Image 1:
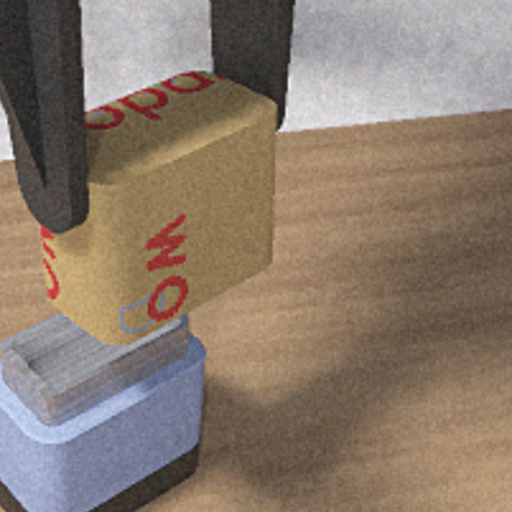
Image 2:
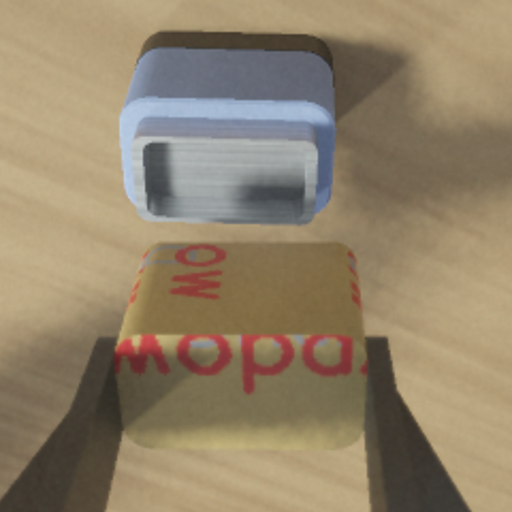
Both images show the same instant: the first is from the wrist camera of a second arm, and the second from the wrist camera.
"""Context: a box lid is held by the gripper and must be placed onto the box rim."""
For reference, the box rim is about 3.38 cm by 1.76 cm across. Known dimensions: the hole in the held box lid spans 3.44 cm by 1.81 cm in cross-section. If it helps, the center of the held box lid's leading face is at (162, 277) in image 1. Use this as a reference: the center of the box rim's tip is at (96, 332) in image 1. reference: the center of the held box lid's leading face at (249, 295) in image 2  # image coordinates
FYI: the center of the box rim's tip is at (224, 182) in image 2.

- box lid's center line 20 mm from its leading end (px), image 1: (158, 178)
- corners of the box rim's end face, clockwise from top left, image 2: (129, 135), (318, 141), (314, 226), (137, 221)
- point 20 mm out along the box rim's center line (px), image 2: (217, 240)
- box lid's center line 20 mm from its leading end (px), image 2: (244, 357)
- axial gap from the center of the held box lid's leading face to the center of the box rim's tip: 19.0 mm
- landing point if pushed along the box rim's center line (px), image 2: (254, 237)
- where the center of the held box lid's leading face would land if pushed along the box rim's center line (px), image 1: (158, 355)

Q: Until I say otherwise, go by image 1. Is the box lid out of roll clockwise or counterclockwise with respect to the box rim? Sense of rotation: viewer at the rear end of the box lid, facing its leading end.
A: counterclockwise

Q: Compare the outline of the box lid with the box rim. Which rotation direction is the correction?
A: Clockwise

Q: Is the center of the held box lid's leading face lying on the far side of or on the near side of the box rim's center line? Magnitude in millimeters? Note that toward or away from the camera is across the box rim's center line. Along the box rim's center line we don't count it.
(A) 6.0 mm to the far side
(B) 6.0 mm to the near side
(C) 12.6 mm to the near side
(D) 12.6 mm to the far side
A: B

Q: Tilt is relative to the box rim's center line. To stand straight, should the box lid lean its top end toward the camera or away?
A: toward

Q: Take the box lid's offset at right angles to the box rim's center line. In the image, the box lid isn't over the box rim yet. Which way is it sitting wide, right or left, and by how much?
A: Right, 11.6 mm

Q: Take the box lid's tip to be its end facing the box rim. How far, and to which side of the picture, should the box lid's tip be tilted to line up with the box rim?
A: 3° to the left

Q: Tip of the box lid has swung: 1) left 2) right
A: 2
